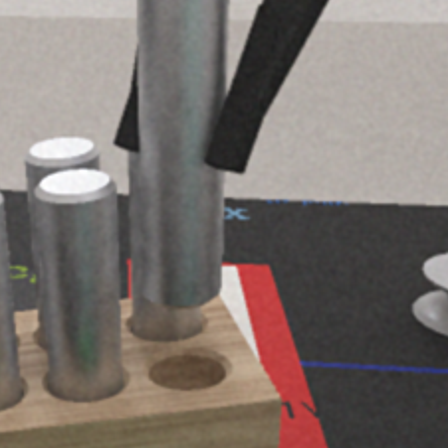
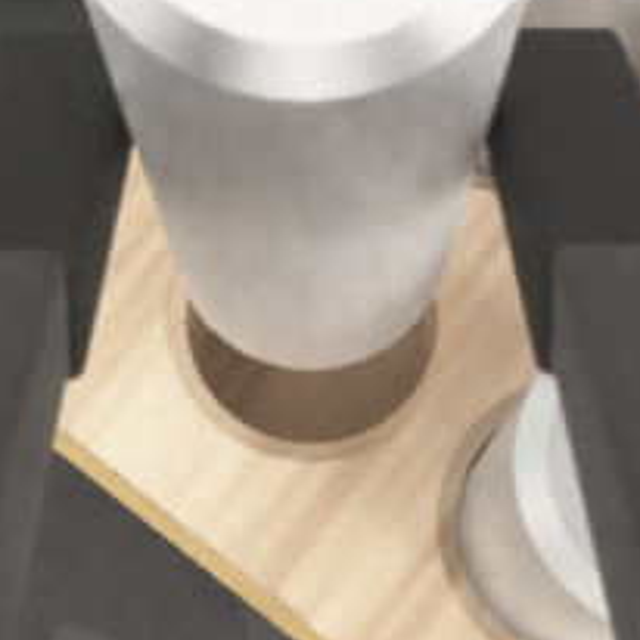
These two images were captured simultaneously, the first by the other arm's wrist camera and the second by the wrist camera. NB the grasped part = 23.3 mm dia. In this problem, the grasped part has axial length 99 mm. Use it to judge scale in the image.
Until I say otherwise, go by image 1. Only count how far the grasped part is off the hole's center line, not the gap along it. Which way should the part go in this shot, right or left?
It should go right.

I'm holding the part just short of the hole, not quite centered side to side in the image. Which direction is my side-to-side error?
Leftward.

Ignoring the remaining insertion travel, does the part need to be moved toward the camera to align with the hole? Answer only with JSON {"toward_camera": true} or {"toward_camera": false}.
{"toward_camera": false}

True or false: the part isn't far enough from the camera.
True
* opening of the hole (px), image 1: (186, 367)
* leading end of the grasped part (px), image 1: (181, 295)
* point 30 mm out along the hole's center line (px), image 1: (187, 281)
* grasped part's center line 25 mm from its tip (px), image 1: (181, 216)
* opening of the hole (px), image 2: (311, 313)
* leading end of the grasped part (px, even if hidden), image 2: (311, 235)
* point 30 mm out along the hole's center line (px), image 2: (310, 260)
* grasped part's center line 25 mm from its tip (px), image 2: (310, 175)
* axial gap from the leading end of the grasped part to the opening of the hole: 26 mm
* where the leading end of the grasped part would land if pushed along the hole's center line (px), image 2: (312, 285)
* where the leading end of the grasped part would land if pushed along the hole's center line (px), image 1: (181, 371)
